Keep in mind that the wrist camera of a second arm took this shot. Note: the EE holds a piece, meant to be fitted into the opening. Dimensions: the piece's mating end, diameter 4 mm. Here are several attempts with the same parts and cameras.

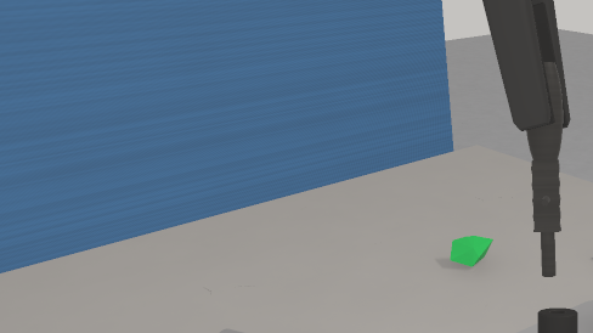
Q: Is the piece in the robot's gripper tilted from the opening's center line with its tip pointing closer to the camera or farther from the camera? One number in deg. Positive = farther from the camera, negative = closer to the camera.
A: 4
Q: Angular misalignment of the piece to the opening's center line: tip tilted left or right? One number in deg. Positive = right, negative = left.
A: 2
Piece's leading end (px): (548, 275)

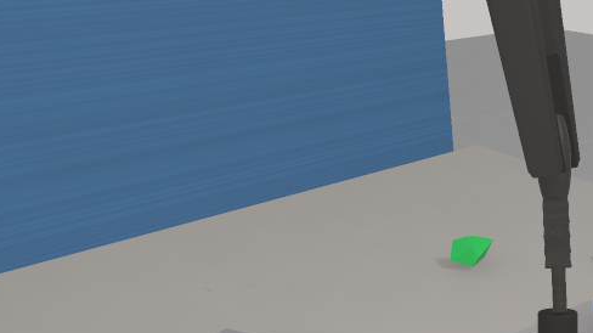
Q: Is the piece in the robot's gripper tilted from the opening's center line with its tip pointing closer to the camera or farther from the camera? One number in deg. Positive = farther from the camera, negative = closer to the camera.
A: -18
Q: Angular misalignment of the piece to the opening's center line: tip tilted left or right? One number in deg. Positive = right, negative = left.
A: 2
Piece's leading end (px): (560, 311)

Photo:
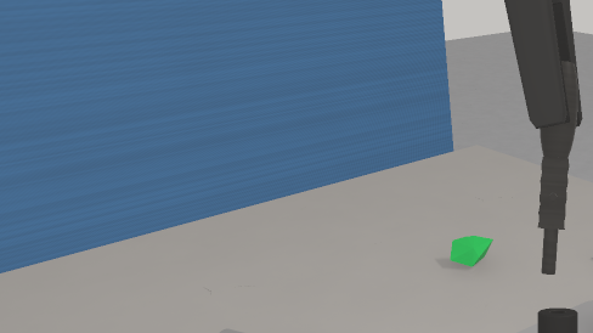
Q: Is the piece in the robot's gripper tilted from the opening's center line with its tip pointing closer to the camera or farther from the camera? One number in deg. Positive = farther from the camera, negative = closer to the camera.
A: 0
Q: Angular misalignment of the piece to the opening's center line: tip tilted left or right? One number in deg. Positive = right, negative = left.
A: -4
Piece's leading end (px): (548, 273)

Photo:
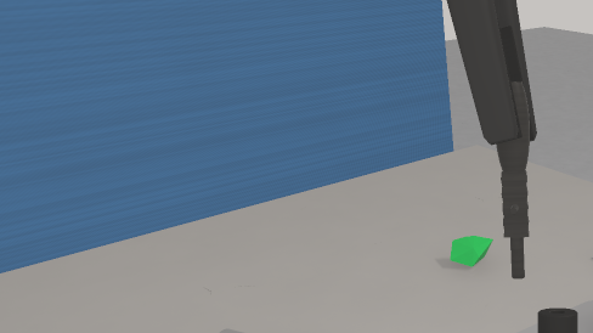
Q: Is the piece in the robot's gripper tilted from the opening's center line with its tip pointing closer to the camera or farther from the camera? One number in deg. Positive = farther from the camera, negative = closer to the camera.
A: 4
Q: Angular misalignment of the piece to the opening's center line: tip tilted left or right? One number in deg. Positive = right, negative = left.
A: 1
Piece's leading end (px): (518, 277)

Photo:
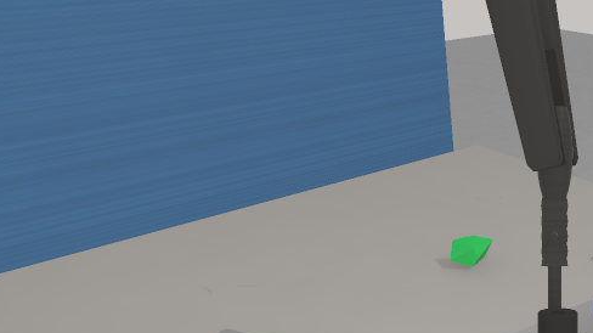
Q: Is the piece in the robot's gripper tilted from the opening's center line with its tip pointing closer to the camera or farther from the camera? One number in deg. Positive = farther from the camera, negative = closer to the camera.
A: 0
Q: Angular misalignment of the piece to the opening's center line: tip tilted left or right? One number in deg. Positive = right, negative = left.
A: 0
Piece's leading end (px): (554, 308)

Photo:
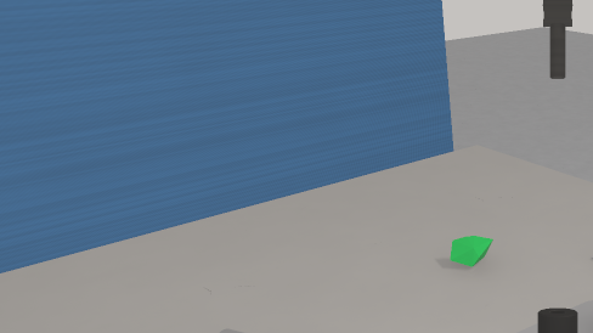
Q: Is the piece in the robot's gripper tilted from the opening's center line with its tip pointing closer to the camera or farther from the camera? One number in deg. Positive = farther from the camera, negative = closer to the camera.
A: 0
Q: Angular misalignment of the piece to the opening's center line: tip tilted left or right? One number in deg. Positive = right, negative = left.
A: 0
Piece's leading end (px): (557, 78)

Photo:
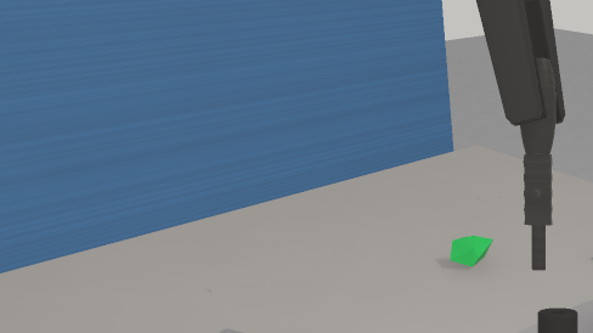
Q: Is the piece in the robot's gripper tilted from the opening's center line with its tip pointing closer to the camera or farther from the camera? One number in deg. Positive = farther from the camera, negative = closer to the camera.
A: 0
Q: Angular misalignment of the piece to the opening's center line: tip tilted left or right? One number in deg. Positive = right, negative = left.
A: 0
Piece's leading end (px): (538, 269)

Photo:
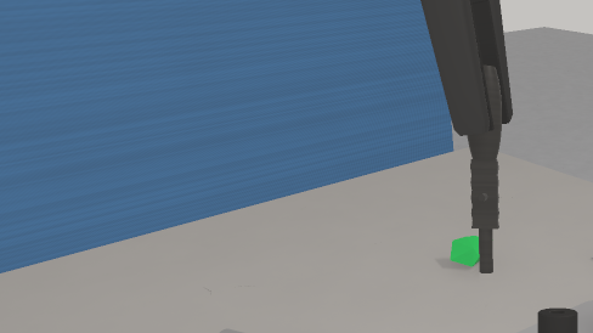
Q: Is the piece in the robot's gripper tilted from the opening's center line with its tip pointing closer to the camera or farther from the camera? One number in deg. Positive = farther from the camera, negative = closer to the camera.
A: -1
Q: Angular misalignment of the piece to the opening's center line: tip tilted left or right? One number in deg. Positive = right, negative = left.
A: -1
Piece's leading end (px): (486, 272)
